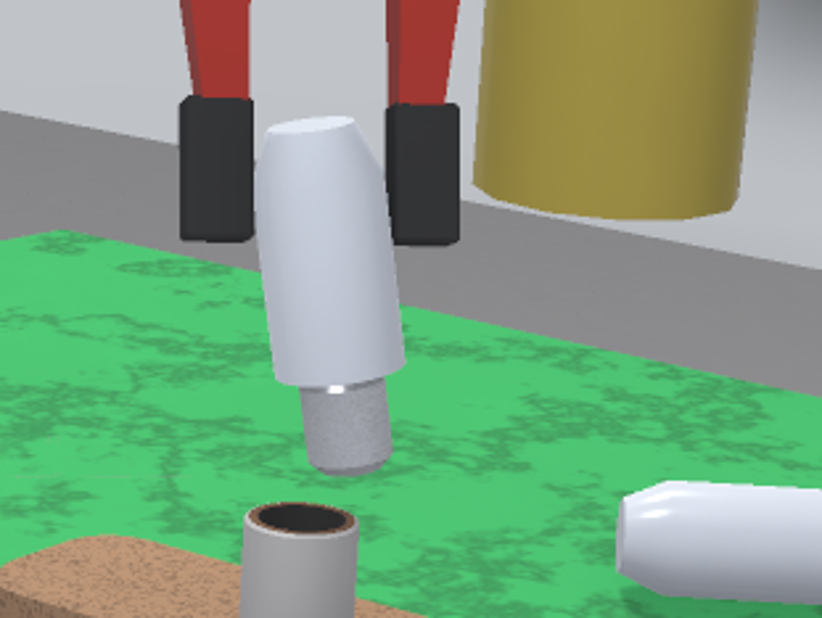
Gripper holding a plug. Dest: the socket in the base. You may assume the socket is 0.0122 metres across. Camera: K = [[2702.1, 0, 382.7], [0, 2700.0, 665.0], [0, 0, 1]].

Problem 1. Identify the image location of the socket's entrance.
(302, 518)
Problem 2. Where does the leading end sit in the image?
(352, 468)
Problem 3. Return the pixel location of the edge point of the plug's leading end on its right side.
(381, 465)
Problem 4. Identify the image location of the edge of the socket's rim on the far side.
(303, 505)
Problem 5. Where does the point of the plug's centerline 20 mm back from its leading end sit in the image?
(334, 325)
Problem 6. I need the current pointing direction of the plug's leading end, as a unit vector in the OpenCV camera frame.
[0.11, 0.93, 0.34]
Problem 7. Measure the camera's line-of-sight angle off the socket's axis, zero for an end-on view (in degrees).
73
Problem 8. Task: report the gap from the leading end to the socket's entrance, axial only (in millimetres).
6
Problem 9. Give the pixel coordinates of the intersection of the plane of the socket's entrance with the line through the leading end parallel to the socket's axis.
(349, 512)
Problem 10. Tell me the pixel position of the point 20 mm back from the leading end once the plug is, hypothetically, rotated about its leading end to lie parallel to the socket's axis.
(361, 325)
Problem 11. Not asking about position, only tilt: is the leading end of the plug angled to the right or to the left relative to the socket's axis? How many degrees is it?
10° right
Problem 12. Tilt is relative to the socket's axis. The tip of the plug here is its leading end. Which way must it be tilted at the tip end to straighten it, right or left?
left
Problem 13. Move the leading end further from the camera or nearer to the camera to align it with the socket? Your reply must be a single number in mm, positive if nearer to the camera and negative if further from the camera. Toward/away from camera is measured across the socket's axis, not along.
+4
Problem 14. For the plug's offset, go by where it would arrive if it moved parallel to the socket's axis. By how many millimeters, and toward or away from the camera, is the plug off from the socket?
4 mm away from the camera.
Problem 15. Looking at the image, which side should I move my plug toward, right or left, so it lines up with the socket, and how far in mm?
Left, 6 mm
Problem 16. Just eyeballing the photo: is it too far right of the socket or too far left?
It's too far right.
